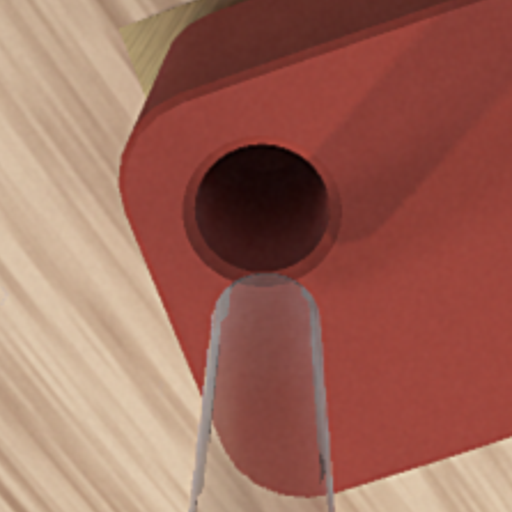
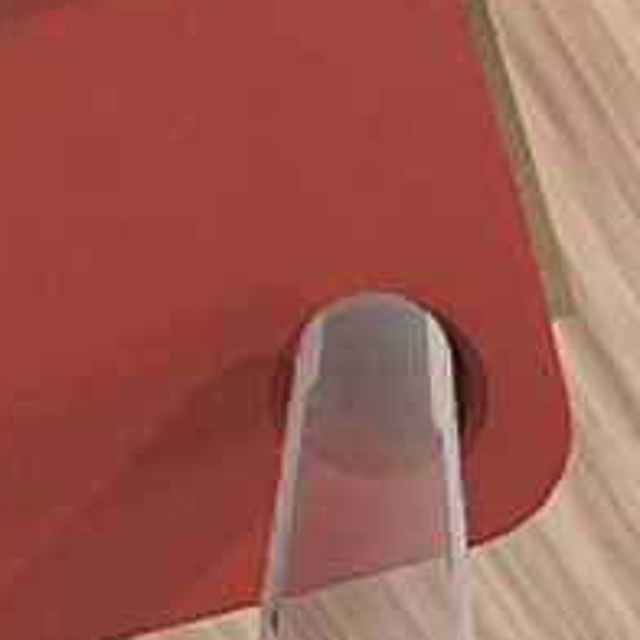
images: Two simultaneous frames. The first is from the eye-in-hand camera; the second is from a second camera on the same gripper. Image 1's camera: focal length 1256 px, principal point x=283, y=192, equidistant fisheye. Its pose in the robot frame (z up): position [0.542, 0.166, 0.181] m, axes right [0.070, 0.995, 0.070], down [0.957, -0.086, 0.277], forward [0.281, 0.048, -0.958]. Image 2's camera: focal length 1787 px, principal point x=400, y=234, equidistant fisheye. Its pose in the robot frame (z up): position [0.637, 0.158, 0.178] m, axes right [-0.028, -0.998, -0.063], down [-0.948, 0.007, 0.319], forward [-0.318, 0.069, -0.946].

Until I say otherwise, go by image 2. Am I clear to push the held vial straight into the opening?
Not yet. Move the held vial 7.6 mm to the far side. Then guide it straight in.
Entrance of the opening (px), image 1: x=262, y=212
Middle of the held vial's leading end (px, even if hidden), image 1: x=266, y=319
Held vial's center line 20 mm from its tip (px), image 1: x=264, y=411
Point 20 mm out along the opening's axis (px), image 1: x=259, y=281
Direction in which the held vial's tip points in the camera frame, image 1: [0.00, -0.30, 0.95]
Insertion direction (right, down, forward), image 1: [0.00, -0.30, 0.95]
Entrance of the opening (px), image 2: x=378, y=399
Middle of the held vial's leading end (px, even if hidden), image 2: x=373, y=360
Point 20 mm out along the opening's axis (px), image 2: x=375, y=515
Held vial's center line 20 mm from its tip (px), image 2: x=370, y=483
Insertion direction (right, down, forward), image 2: [0.00, -0.30, 0.95]
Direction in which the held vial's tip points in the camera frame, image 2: [0.00, -0.30, 0.95]
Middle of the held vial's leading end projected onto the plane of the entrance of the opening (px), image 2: x=375, y=306
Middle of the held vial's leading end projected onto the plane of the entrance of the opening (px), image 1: x=267, y=279
